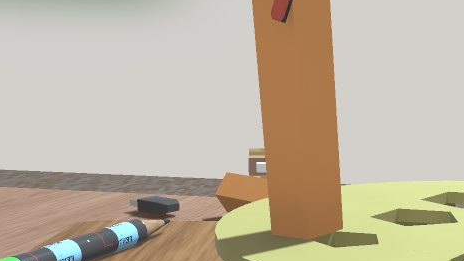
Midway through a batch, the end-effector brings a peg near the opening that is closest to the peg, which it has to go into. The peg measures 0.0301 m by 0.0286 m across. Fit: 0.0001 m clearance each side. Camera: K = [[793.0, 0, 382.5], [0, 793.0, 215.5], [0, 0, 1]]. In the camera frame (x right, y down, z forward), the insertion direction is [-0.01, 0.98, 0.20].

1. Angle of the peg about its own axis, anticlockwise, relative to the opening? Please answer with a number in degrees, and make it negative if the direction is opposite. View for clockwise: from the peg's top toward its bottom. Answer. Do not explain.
22
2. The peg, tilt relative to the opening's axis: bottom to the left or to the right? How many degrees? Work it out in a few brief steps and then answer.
Bottom at (307,228)
50 mm back along its center line: (298,111)
If it were straight, that would be at (306,110)
The difference has a component of 7.2 px to the left
At about 2.44 px/mm, that's 7.2 / 2.44 = 3.0 mm
Its top leans asin(3.0 / 50) = 3° that way, so its bottom points to the right
Final answer: 3 degrees right
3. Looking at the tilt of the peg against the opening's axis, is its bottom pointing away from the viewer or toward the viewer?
Away
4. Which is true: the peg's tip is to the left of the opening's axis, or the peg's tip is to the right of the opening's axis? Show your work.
Bottom at (307,228), opening at (346,239)
Gap along the axis ≈ 2.1 mm
Pushed straight in, it lands at (307,233)
Its miss has a component of 39.3 px to the left
Scale that way ≈ 2.38 px/mm
Offset = 39.3 / 2.38 = 16.5 mm
Final answer: Left
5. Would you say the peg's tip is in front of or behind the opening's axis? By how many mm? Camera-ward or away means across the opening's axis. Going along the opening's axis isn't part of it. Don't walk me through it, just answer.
11.3 mm behind
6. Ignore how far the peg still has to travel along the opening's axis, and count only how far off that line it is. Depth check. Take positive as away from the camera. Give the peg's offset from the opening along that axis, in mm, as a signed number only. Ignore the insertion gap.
+11.3
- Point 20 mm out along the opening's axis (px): (346,191)
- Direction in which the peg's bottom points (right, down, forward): [0.04, 0.96, 0.28]
